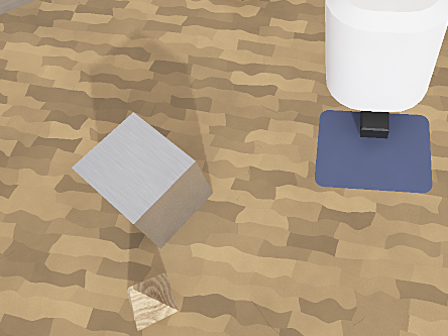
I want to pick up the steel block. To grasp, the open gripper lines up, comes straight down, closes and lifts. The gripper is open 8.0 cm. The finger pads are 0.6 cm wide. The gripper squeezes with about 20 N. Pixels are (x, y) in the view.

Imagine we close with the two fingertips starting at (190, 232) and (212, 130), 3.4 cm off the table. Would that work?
No
